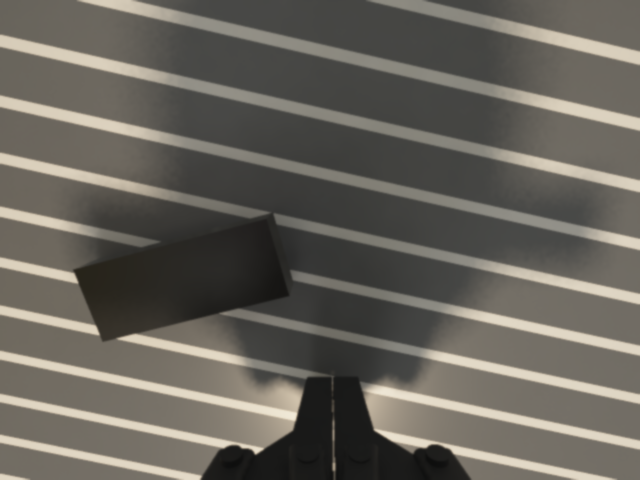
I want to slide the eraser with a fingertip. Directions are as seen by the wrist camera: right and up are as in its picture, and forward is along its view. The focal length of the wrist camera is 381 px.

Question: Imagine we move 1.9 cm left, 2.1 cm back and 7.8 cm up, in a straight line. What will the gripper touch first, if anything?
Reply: The eraser
